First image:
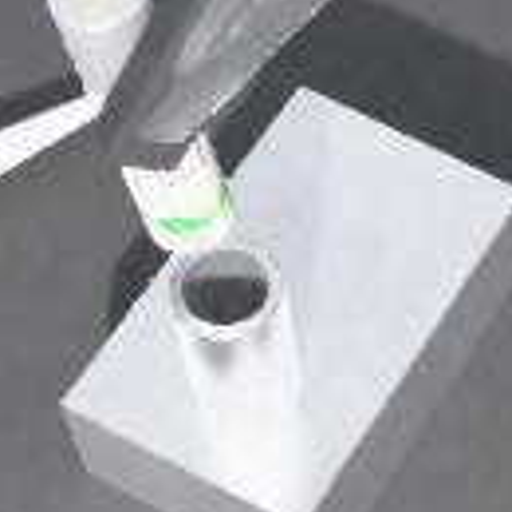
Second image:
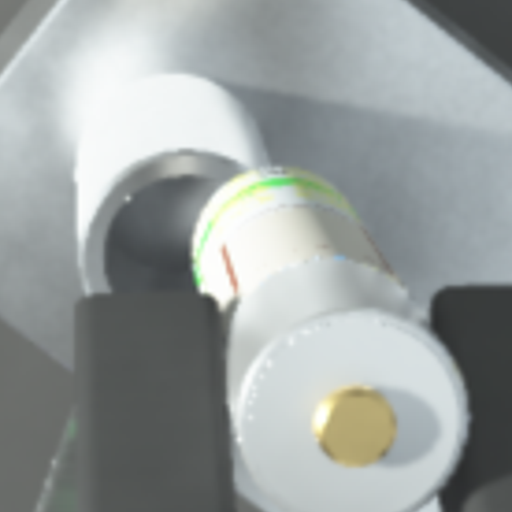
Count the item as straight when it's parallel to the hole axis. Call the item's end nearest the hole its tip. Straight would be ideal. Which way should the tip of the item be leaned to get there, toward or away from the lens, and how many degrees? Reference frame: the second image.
Toward the lens, 5°
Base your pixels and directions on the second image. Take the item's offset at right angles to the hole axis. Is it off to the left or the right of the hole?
right
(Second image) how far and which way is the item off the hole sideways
5.8 mm right
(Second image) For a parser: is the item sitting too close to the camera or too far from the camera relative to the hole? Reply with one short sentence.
It is too close to the camera.
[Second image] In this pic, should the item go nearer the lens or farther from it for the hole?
Farther
